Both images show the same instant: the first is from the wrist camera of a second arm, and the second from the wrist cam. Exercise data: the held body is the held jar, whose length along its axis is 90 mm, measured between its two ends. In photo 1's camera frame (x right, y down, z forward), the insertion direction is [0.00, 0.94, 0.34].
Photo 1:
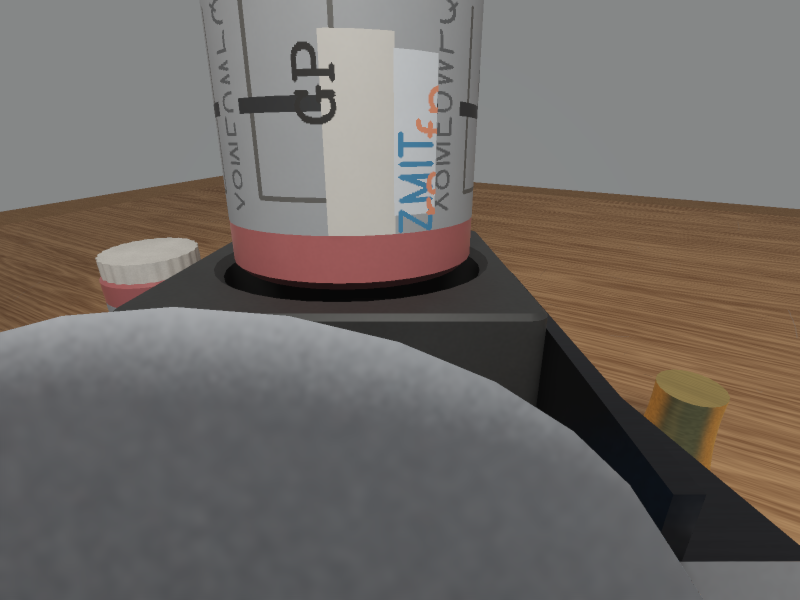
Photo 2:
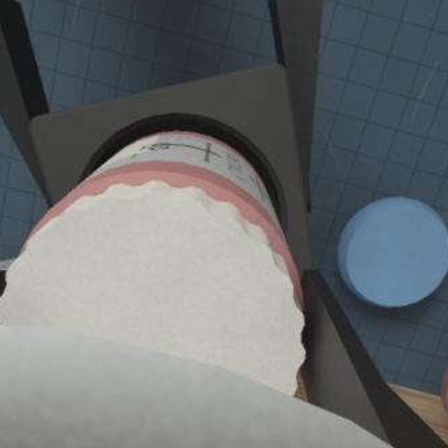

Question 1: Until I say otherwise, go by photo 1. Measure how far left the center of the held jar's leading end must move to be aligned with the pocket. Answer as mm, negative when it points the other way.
0.1
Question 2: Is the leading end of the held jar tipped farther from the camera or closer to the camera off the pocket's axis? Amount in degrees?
0°
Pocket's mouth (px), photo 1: [354, 256]
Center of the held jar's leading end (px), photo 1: [355, 256]
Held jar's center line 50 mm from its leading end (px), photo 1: [347, 46]
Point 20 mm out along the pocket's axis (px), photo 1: [352, 180]
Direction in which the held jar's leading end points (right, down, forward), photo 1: [0.00, 0.94, 0.34]
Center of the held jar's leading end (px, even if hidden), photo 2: [179, 227]
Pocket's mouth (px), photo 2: [179, 226]
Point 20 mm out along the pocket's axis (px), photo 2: [175, 243]
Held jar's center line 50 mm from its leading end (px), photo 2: [167, 277]
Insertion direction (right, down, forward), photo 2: [0.03, -0.39, 0.92]
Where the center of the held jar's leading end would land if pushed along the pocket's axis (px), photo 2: [179, 227]
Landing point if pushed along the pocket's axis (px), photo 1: [355, 256]
